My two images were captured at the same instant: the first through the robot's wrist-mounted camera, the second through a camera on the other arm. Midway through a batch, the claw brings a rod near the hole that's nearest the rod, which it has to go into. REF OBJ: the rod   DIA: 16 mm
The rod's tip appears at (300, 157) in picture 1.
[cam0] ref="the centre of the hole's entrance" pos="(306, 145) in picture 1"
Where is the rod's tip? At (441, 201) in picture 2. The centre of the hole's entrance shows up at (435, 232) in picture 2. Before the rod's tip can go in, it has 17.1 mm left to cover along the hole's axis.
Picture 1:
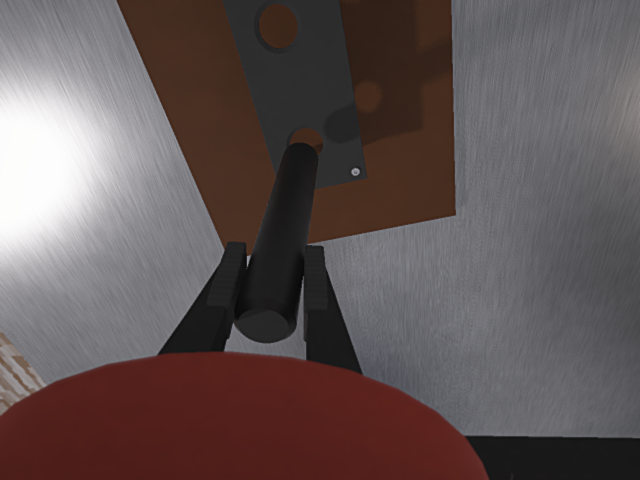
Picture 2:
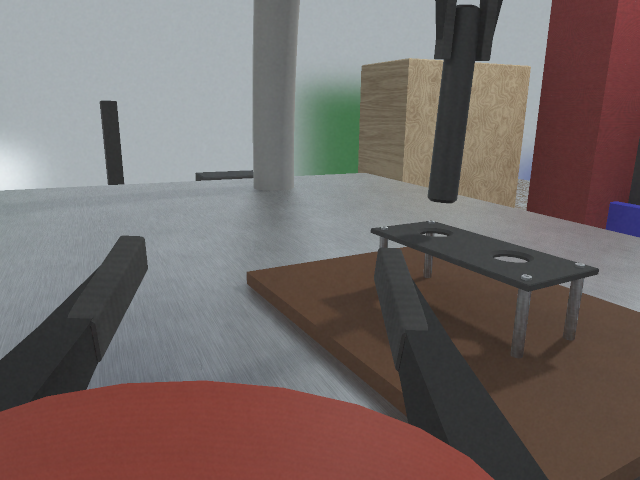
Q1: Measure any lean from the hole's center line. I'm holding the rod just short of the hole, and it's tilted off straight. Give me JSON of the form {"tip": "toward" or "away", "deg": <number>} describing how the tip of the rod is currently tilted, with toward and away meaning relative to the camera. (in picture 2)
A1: {"tip": "toward", "deg": 4}
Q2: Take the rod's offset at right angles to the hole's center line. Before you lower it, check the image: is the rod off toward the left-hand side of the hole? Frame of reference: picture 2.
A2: No
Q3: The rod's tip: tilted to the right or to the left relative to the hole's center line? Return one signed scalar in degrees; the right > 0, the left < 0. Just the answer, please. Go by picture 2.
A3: -3
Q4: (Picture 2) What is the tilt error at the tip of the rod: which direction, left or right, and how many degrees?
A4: Left, 3°
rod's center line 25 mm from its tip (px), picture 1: (295, 183)
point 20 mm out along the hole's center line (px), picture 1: (306, 161)
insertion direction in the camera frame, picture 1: [-0.03, -0.55, 0.83]
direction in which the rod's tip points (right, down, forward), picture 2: [-0.07, 0.98, 0.20]
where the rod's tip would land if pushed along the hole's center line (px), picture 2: (439, 232)
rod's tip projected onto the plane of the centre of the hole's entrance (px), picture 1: (301, 144)
